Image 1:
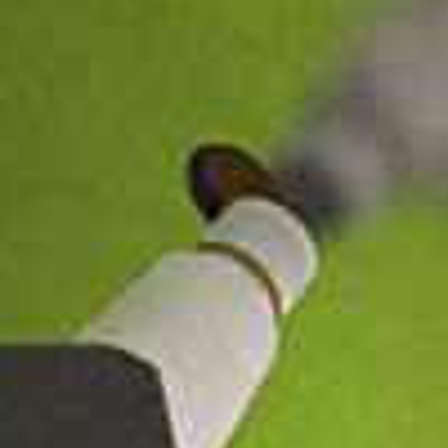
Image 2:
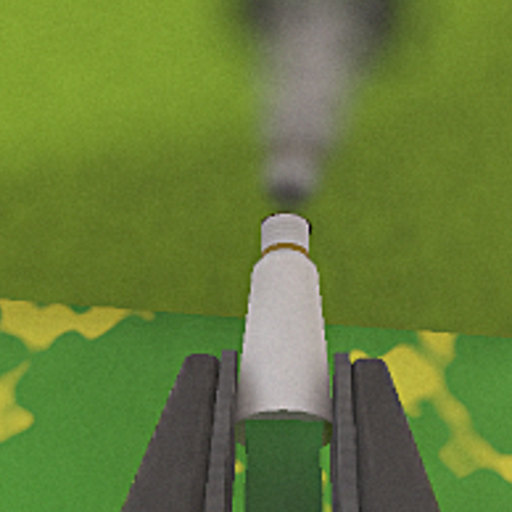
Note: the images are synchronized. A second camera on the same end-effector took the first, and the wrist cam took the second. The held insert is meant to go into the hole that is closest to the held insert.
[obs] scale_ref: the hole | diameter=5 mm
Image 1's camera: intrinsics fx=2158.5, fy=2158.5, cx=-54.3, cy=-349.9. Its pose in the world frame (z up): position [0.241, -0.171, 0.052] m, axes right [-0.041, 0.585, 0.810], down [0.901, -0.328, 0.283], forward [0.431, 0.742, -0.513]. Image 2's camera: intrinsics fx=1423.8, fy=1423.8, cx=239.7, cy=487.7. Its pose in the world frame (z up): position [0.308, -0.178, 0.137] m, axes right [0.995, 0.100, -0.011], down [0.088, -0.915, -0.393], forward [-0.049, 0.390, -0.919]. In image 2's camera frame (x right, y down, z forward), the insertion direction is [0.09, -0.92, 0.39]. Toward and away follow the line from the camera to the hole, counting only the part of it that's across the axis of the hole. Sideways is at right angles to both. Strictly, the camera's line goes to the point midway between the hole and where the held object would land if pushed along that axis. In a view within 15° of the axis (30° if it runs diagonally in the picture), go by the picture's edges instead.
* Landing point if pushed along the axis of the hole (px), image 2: (286, 210)
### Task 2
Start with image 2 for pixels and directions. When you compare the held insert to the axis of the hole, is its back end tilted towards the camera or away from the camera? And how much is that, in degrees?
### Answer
Towards, 0.4°
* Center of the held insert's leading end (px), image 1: (270, 241)
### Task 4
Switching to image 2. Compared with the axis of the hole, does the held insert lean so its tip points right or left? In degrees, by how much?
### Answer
Left, 4.2°
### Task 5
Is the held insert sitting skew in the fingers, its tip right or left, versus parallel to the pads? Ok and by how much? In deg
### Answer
Left, 0.9°
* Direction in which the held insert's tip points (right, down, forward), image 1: [0.58, -0.40, 0.71]
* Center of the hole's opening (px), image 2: (286, 227)
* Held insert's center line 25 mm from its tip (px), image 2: (283, 467)
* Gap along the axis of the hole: 1.8 mm
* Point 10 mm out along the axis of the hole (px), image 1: (115, 319)
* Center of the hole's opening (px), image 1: (233, 192)
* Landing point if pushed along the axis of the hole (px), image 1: (290, 218)
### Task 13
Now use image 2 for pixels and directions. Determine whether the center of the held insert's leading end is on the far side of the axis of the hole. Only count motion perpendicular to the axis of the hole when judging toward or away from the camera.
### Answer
No
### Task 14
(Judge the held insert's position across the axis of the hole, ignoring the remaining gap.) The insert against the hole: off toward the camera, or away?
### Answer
toward the camera
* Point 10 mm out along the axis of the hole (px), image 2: (277, 317)
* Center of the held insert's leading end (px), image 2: (285, 227)
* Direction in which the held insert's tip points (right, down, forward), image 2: [0.02, -0.92, 0.40]
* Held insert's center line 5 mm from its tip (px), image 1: (213, 312)
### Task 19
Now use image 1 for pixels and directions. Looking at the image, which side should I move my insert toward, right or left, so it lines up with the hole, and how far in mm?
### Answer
Left, 2.5 mm
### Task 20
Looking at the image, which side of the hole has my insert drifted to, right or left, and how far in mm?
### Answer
Right, 2.5 mm
